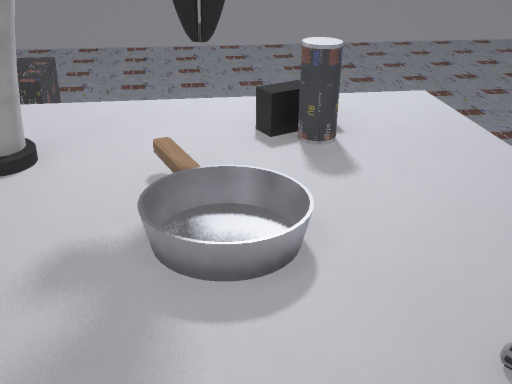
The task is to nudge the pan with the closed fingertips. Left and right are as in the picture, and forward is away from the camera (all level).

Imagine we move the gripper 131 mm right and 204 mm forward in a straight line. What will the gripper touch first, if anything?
Nothing
